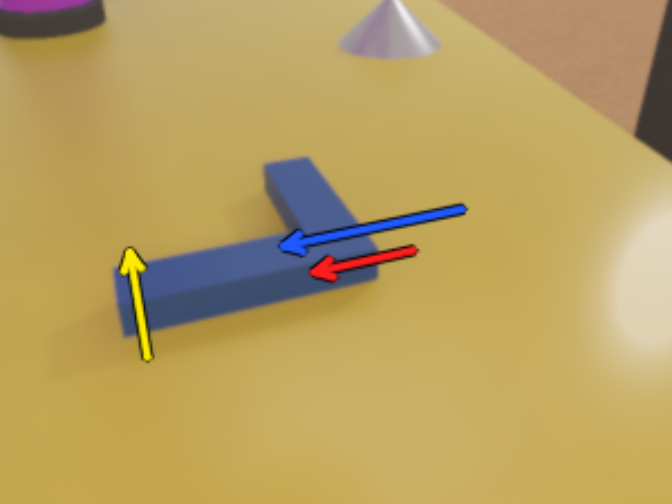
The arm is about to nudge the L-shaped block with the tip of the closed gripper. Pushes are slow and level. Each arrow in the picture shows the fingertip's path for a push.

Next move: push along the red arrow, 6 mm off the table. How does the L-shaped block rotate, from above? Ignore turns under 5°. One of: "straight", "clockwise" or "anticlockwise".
clockwise
